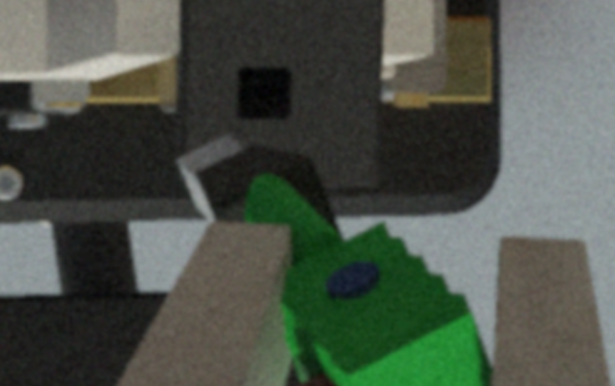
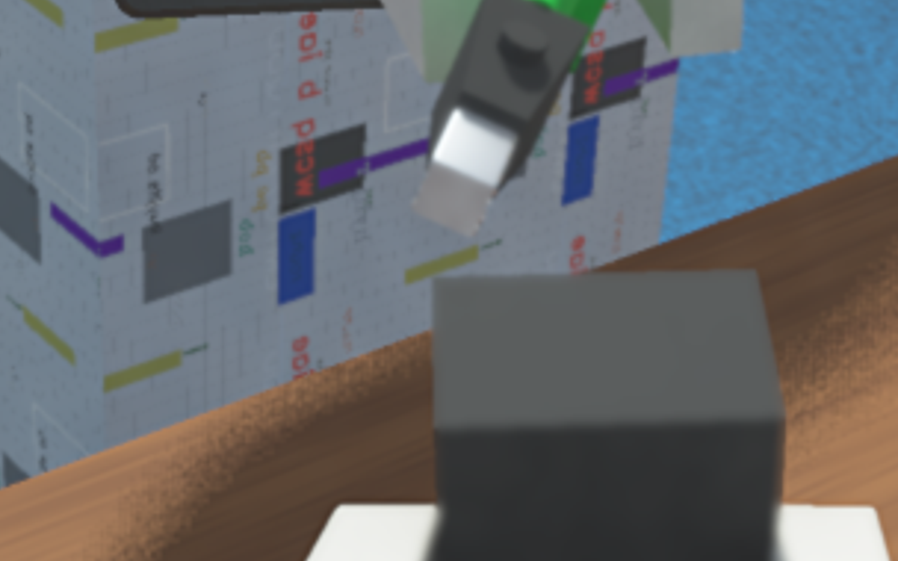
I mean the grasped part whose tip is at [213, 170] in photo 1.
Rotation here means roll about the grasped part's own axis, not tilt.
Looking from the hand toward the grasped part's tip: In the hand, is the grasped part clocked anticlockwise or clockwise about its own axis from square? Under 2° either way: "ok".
Anticlockwise

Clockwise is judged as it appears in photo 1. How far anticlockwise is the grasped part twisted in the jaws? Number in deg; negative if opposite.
22
